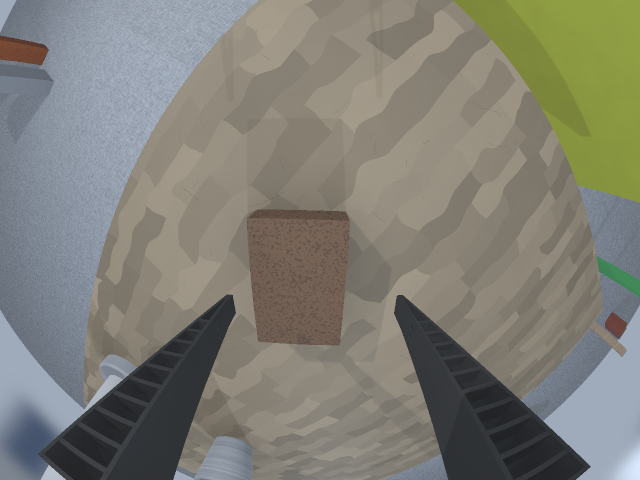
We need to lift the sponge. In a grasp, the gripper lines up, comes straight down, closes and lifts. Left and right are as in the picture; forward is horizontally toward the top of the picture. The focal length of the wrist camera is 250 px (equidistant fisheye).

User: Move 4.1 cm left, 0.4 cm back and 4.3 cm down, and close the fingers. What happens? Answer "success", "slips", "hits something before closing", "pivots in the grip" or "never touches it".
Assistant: hits something before closing

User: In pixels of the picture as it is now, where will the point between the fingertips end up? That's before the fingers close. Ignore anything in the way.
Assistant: [258, 276]

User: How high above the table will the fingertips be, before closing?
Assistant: 0.9 cm

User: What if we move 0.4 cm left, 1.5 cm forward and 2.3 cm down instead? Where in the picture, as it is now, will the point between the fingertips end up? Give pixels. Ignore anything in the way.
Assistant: [307, 263]

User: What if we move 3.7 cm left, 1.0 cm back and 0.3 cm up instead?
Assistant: [248, 322]

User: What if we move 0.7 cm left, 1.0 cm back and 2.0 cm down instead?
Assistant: [304, 301]

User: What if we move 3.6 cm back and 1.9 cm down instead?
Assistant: [315, 335]

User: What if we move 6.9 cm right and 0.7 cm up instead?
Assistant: [439, 308]

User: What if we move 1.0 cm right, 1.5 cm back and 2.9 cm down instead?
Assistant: [330, 301]

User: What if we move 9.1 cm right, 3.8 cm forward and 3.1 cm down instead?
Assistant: [454, 224]

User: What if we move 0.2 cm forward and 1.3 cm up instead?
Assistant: [313, 317]
